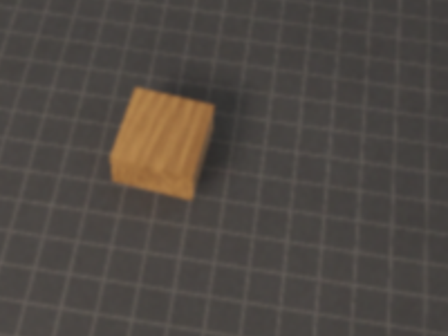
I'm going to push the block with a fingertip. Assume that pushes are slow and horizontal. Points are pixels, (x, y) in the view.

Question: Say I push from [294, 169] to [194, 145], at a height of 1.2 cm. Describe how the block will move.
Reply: It slides along with almost no turn.
